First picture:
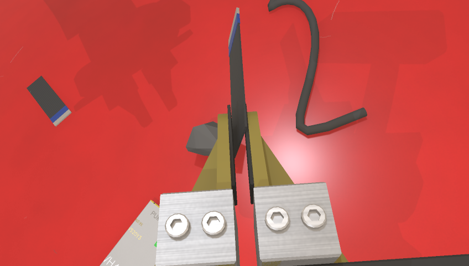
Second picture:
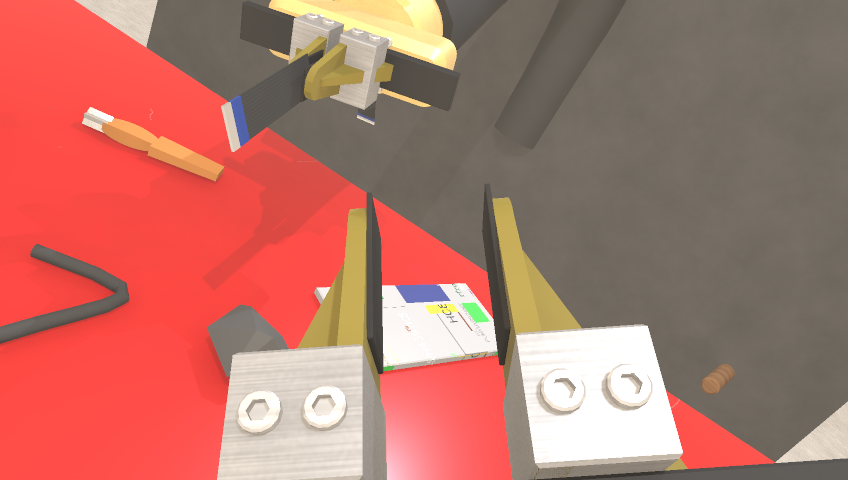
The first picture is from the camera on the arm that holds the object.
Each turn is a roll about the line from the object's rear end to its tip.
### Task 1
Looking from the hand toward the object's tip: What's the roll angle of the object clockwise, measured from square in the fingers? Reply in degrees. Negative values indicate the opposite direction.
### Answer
15

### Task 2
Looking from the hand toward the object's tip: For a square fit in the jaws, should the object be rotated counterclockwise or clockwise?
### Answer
Counterclockwise

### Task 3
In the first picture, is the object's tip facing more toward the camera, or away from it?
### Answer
Away

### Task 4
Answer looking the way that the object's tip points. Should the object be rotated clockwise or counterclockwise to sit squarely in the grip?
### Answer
Counterclockwise
